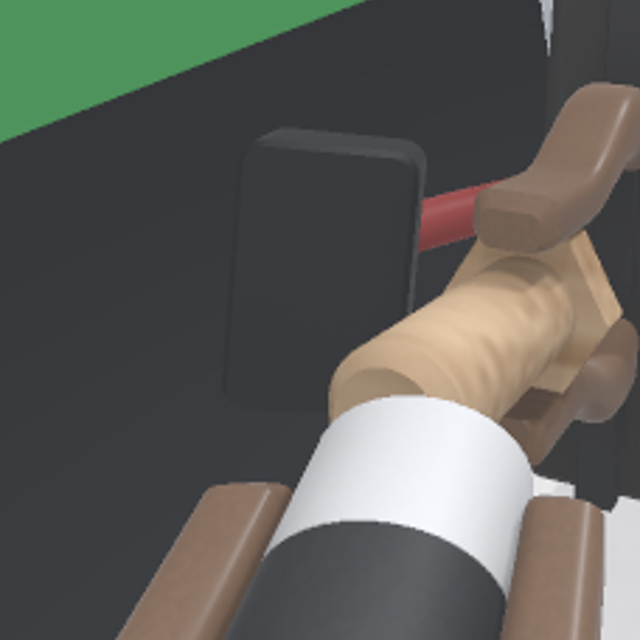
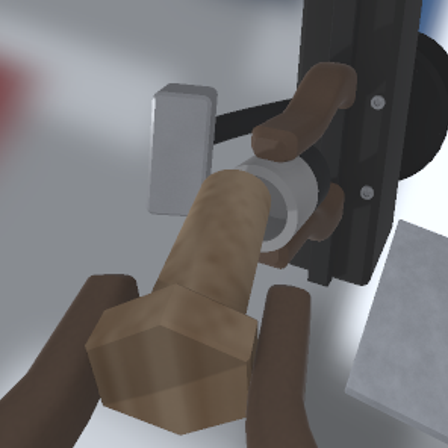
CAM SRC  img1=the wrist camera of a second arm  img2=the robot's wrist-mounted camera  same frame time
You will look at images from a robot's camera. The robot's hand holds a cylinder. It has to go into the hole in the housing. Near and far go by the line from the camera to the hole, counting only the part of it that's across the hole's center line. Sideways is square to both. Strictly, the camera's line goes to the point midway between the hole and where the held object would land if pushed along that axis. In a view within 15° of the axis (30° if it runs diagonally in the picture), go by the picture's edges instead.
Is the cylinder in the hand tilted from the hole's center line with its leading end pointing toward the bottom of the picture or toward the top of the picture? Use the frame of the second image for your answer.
up
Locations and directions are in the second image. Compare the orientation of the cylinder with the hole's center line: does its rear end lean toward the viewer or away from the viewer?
toward
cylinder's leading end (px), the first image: x=385, y=425
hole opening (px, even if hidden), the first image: x=424, y=479
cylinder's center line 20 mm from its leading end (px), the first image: x=472, y=353
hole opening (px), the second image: x=255, y=208
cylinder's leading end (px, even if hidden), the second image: x=237, y=193
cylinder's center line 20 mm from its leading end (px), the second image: x=214, y=260
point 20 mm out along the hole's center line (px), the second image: x=207, y=250
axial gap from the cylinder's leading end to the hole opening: 3.9 mm
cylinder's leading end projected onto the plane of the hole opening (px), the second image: x=245, y=187
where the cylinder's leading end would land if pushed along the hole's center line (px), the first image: x=373, y=455
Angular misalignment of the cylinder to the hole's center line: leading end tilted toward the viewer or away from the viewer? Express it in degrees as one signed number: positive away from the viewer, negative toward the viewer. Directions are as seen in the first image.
-13
